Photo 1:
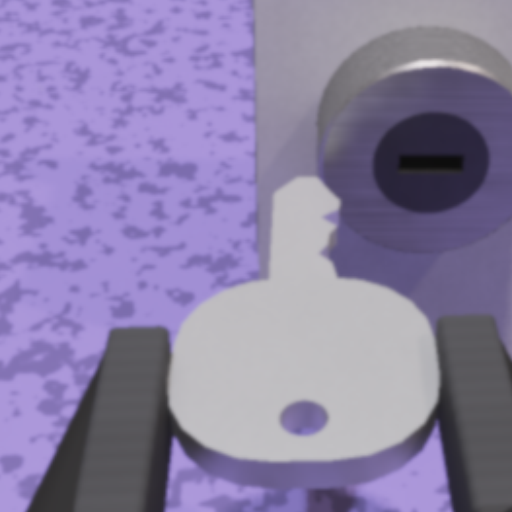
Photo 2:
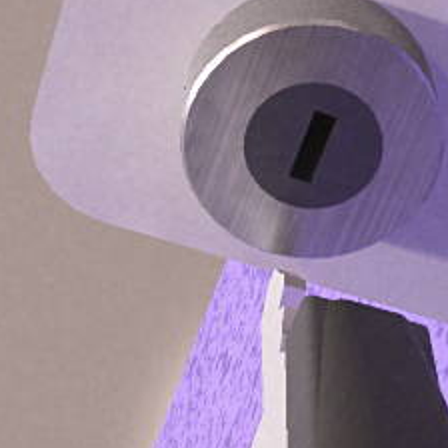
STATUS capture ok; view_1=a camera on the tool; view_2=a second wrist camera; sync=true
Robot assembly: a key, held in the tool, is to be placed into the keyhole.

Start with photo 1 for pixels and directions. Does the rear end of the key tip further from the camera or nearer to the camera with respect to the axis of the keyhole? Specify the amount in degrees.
1 degree further
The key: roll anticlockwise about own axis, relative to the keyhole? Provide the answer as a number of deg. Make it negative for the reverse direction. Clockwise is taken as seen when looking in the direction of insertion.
+2
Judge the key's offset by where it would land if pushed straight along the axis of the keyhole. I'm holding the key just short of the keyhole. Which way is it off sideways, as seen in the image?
Left.
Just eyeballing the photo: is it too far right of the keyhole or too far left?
It's too far left.
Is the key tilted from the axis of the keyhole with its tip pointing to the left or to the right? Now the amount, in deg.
1 degree right
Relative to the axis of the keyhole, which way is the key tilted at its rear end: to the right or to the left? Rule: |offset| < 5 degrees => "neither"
neither
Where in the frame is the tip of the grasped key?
(307, 185)
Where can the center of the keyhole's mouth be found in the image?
(431, 163)
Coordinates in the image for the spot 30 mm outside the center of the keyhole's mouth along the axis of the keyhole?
(468, 338)
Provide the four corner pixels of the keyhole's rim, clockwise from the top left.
(399, 154), (464, 154), (462, 173), (398, 173)
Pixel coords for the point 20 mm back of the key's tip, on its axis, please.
(306, 302)
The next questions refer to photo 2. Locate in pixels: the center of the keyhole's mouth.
(313, 147)
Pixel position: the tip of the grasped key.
(282, 279)
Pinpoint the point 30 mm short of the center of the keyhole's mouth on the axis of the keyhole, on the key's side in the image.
(327, 328)
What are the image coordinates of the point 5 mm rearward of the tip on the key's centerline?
(283, 309)
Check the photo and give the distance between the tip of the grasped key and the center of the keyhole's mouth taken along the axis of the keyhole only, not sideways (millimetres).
2
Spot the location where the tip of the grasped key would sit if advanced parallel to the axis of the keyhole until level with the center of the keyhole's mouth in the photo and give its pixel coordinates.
(281, 270)
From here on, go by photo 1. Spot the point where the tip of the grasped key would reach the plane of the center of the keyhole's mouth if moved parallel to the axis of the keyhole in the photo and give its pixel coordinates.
(307, 177)
